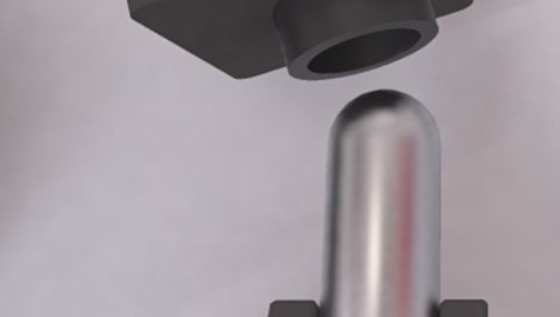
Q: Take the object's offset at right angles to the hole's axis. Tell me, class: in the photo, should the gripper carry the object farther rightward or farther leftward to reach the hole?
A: It should carry it farther leftward.
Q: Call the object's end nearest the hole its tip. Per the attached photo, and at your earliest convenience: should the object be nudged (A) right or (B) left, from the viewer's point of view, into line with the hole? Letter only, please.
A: B
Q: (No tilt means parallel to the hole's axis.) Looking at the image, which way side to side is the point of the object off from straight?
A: Right
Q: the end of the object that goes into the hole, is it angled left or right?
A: right
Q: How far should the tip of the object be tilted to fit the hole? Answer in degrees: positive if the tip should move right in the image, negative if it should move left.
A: -18°
